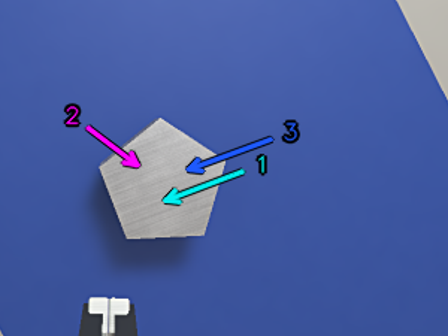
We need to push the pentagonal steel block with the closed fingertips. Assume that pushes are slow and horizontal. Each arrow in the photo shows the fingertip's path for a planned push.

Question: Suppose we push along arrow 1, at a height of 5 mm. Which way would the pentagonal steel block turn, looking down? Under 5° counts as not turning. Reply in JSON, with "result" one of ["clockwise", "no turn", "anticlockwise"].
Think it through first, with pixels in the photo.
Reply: The push goes from (242, 171) to (165, 200).
In the photo, it goes mostly left.
The center of mass is at (160, 181).
The push's line passes below the center of mass.
Pushing left, below the center of mass, turns it clockwise.
Answer: {"result": "clockwise"}
